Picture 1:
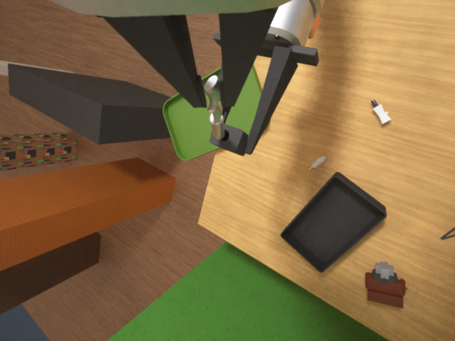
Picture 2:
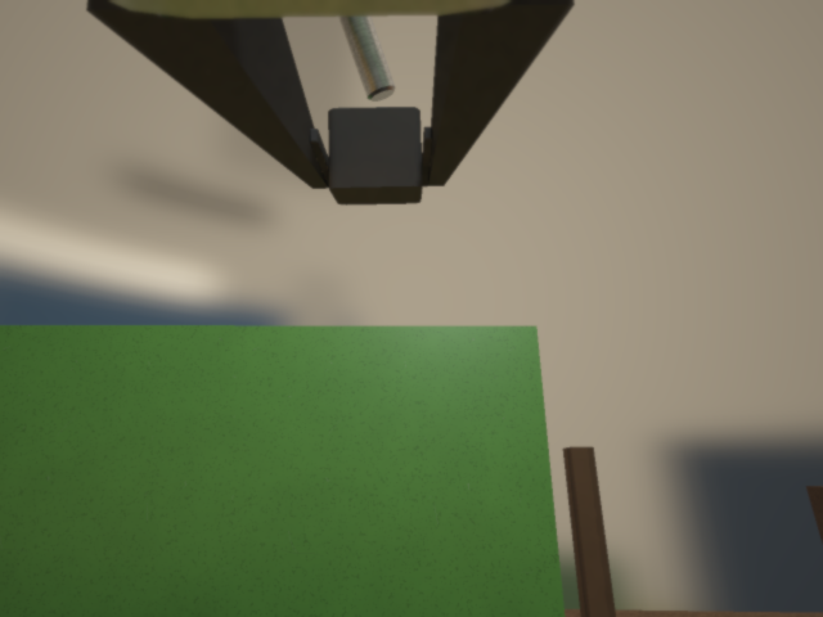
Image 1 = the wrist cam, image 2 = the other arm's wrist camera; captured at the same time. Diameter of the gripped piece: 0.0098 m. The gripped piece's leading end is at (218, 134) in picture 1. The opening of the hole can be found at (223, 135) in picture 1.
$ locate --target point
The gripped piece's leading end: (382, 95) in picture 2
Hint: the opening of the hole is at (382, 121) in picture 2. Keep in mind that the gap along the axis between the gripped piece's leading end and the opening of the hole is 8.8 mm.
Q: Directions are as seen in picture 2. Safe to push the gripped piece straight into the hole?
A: No. Swing the gripped piece's back end 19 degrees right and 10 degrees away from the camera, pivoting on its leading end. Shift the gripped piece 1 mm towards the camera. Then slide it straight in.
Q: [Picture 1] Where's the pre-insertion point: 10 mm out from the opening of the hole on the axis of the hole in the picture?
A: (219, 132)
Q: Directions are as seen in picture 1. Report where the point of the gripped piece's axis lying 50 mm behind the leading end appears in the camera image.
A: (215, 110)
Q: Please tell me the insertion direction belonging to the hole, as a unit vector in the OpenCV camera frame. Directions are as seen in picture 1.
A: [0.37, 0.13, 0.92]
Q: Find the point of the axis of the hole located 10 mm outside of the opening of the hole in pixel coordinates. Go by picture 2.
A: (381, 90)
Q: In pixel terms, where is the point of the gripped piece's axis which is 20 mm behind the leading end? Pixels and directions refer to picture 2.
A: (360, 32)
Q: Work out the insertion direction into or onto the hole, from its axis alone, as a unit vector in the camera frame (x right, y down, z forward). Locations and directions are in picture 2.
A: [0.03, 1.00, -0.04]
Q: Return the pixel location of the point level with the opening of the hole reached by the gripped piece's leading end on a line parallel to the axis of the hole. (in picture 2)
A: (383, 122)
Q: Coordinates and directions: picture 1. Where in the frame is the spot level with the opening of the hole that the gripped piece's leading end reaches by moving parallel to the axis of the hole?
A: (223, 136)
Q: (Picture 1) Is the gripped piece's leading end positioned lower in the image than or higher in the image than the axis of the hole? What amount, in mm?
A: Lower, 1 mm
